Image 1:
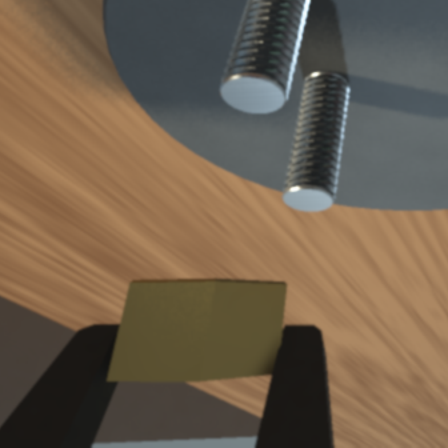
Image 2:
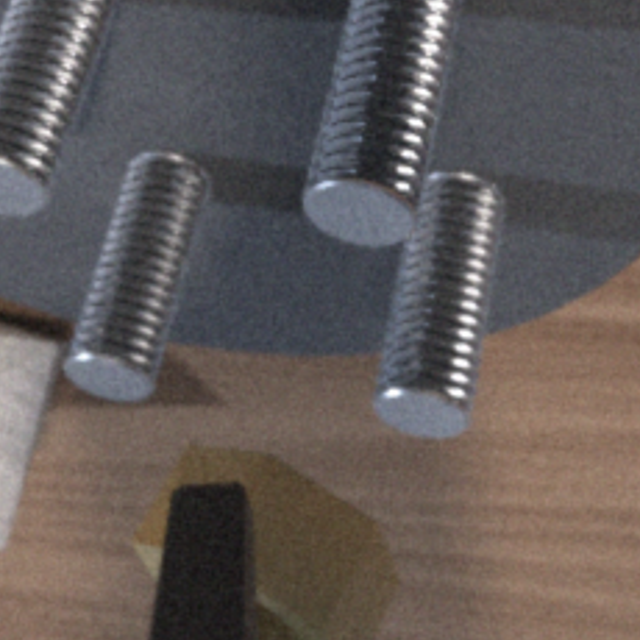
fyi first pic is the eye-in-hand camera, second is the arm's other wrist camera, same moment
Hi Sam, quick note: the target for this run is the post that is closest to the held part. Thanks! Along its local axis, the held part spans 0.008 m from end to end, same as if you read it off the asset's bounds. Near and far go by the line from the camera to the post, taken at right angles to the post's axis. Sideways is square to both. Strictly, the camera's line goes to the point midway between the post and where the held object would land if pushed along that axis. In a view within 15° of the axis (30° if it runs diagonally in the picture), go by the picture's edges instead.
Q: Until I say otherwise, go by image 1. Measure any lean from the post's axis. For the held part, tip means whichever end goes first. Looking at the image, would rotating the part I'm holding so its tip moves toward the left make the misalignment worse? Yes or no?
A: Yes
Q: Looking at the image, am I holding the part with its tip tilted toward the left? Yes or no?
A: Yes
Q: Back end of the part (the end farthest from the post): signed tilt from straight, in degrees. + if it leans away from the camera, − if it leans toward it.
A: 14.7°
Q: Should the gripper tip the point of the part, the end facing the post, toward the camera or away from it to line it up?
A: Away from it
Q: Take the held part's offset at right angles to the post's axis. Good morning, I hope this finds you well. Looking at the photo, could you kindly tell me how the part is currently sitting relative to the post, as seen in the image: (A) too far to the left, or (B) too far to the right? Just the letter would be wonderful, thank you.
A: B
